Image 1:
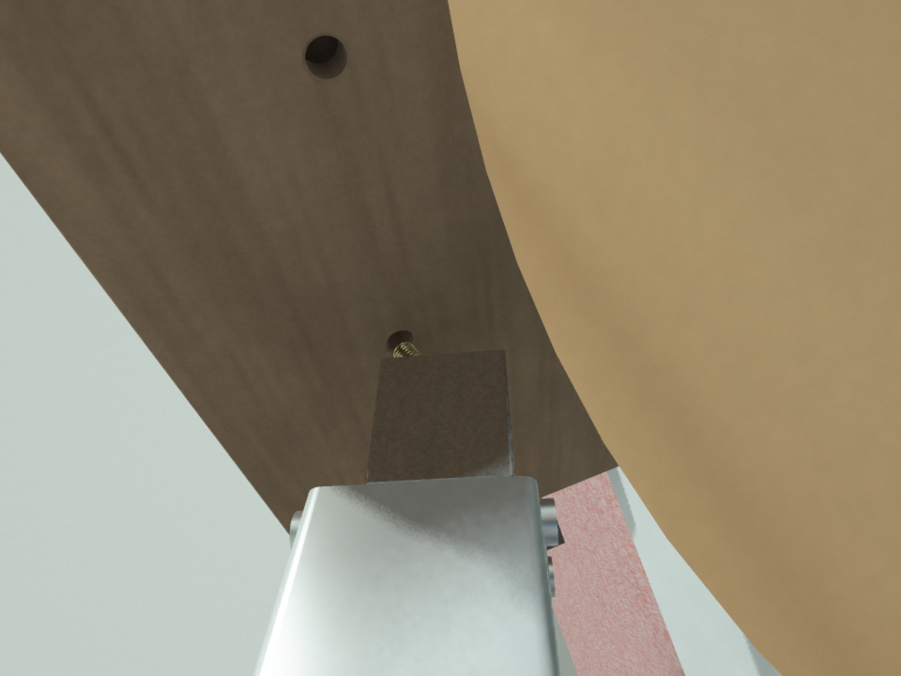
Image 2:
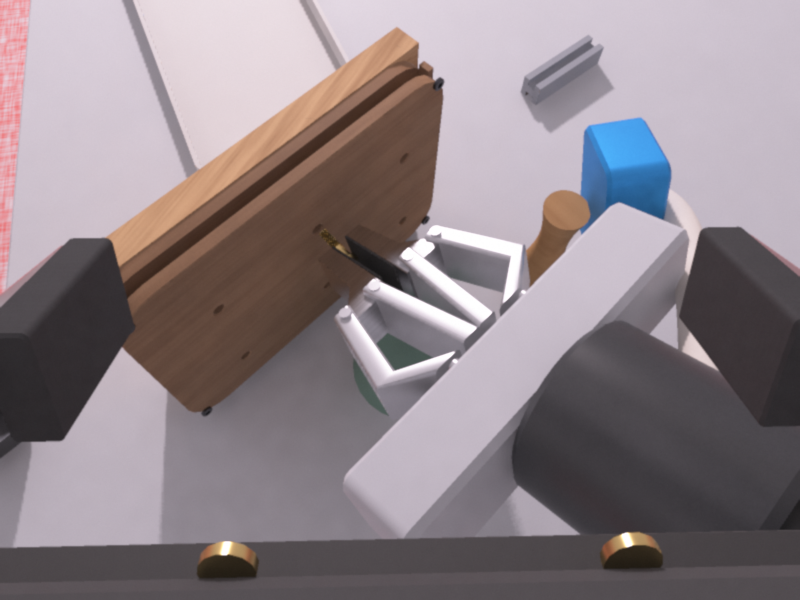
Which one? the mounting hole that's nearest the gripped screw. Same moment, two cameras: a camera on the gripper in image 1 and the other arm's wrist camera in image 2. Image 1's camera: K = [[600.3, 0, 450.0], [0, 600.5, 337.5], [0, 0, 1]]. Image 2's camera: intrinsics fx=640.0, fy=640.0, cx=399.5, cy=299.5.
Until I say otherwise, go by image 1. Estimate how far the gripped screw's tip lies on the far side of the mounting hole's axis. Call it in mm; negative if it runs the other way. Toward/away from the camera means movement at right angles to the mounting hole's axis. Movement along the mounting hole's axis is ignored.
-1

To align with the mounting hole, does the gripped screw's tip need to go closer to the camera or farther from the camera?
farther

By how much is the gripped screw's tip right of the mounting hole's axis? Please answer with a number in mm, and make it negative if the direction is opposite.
0

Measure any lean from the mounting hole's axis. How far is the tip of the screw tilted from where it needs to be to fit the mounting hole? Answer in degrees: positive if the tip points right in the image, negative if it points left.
-11°

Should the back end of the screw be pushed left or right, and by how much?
Left, 11°
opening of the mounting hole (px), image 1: [400, 342]
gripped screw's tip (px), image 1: [402, 349]
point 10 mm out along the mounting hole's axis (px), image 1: [417, 381]
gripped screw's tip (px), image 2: [322, 231]
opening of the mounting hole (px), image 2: [317, 229]
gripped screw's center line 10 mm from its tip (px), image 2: [339, 248]
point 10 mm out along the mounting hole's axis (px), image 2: [333, 244]
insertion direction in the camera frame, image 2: [-0.71, -0.64, 0.29]
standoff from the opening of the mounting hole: 2 mm
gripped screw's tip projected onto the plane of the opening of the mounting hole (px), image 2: [318, 228]
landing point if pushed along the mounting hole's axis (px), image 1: [398, 340]

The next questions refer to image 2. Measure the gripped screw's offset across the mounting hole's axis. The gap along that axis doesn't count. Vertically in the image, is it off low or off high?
High

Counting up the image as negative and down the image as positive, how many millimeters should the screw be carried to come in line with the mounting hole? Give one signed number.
+1 mm

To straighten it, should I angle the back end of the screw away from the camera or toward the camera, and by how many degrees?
Toward the camera, 11 degrees

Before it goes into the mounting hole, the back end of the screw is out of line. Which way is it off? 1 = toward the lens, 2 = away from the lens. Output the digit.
2
